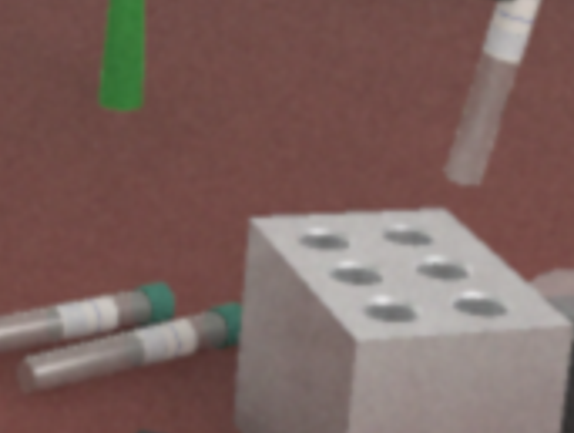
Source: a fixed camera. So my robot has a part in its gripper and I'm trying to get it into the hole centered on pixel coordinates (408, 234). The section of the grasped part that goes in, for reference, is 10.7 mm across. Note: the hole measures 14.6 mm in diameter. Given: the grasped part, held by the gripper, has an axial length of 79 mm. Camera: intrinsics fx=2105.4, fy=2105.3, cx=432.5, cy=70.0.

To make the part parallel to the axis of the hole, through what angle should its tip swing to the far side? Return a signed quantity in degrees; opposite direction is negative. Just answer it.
-2
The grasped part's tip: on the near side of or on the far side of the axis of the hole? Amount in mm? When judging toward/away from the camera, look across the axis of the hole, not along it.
Unclear from this view: probably between 2.0 mm to the far side and 14.0 mm to the far side. I'd look again from closer, or from another side.
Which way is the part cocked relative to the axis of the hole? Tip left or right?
Left
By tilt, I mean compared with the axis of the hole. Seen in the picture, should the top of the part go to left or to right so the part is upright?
left
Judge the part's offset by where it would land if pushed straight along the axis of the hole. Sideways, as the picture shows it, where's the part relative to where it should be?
Too far right
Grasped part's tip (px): x=462, y=177
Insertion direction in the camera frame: [-0.10, 0.96, 0.27]
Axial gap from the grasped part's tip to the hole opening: 15.8 mm
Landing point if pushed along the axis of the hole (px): x=456, y=229
